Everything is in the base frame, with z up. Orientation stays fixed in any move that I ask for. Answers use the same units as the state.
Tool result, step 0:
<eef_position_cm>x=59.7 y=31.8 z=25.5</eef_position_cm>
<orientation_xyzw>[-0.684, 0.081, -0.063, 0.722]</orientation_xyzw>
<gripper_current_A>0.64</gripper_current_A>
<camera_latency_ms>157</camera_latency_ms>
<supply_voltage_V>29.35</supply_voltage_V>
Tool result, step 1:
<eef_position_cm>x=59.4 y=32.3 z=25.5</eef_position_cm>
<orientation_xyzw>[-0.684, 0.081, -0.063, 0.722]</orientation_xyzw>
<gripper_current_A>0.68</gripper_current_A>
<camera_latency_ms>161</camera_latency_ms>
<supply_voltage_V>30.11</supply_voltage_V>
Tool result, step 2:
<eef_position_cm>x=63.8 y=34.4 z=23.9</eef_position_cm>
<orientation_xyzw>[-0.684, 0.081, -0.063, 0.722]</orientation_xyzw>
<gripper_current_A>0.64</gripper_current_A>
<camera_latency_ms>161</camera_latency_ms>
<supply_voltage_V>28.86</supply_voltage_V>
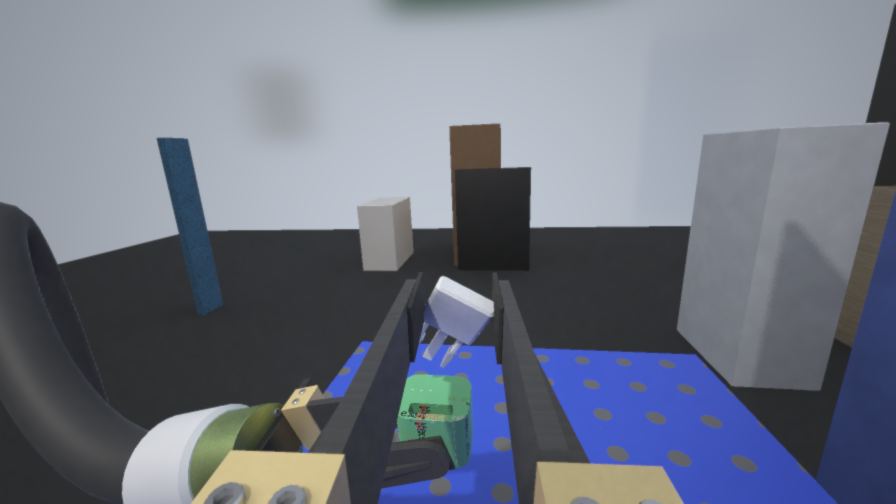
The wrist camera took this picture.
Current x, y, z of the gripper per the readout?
x=63.8 y=34.4 z=23.9

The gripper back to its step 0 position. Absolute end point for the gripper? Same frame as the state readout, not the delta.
x=59.7 y=31.8 z=25.5

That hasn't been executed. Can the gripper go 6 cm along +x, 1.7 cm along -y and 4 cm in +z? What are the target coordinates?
x=69.8 y=32.7 z=27.9
